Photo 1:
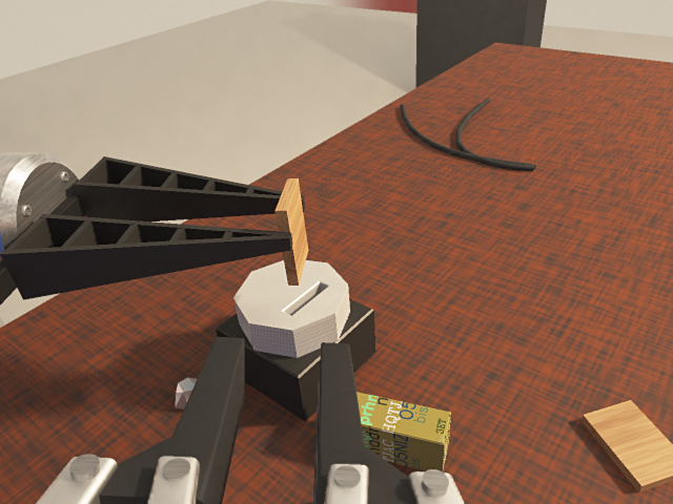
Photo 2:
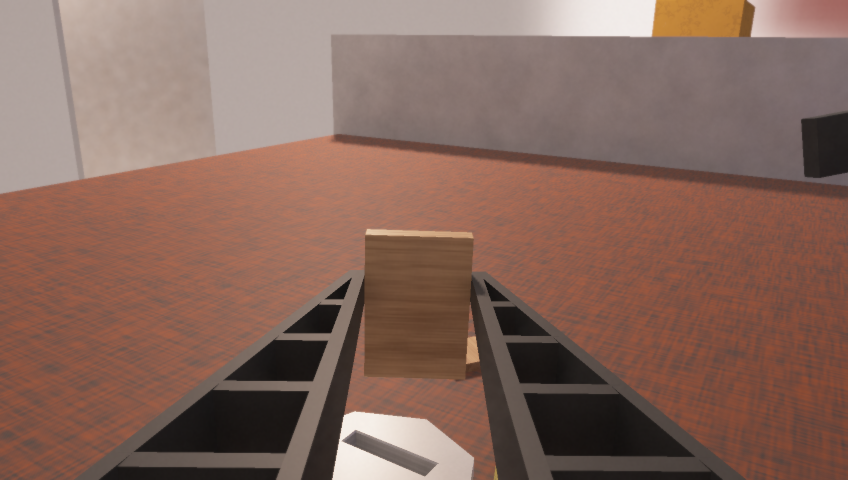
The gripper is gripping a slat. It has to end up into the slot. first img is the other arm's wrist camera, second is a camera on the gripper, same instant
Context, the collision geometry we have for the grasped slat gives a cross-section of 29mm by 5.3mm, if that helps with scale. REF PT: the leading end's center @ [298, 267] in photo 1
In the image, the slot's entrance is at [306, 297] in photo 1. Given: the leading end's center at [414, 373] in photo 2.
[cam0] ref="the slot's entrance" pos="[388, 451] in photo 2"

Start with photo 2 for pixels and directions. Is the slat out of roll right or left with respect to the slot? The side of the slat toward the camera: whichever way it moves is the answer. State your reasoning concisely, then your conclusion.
Across its leading end, its midline runs from [364, 372] to [464, 375]
Matched to the slot, that would run from [374, 359] to [458, 389]
So it's rolled about 32° right
=> Right
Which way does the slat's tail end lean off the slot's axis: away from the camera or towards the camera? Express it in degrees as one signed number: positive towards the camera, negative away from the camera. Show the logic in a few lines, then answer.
Leading end at [414, 373]
30 mm back along its center line: [418, 278]
If it were straight, that would be at [415, 277]
The difference has a component of 0.6 px towards the camera
At about 1.28 px/mm, that's 0.6 / 1.28 = 0.5 mm
Its tail end leans asin(0.5 / 30) = 1° that way, so its leading end points away from the camera
=> 1
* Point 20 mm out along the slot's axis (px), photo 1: [302, 268]
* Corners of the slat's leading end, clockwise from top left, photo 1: [298, 250], [308, 250], [298, 285], [288, 285]
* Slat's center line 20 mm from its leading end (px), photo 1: [293, 234]
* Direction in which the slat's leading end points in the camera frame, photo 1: [0.08, 0.80, 0.59]
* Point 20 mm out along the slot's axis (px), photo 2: [388, 393]
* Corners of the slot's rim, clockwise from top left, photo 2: [343, 440], [355, 430], [436, 463], [425, 475]
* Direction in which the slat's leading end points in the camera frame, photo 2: [-0.03, 0.95, 0.31]
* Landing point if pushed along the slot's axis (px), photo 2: [413, 451]
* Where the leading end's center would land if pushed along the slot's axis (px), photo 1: [304, 307]
